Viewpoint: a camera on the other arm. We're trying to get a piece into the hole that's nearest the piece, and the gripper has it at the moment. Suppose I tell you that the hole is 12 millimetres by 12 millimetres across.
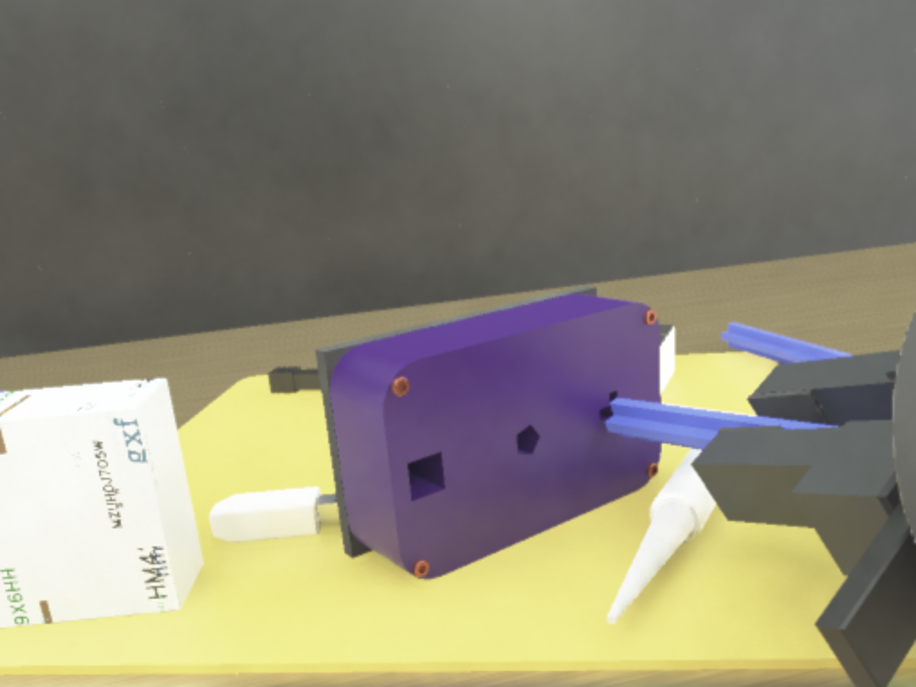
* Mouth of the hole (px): [613, 410]
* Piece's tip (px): [619, 417]
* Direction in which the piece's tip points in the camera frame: [-0.59, -0.11, 0.80]
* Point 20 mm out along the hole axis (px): [663, 424]
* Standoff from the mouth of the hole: 2 mm
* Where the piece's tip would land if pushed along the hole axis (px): [613, 415]

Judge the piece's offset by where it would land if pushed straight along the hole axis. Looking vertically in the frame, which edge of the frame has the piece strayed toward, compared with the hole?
The bottom edge

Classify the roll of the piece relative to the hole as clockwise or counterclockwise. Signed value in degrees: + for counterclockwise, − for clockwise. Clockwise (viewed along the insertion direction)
16

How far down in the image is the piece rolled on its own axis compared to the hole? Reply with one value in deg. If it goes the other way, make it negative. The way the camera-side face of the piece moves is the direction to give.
16

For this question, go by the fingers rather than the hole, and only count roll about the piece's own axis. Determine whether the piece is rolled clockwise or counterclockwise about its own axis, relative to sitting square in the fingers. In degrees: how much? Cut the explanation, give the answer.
Clockwise, 9 degrees

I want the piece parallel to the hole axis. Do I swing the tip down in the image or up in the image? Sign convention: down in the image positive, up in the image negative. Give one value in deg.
-5

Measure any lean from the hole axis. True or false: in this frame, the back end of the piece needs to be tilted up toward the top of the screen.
False
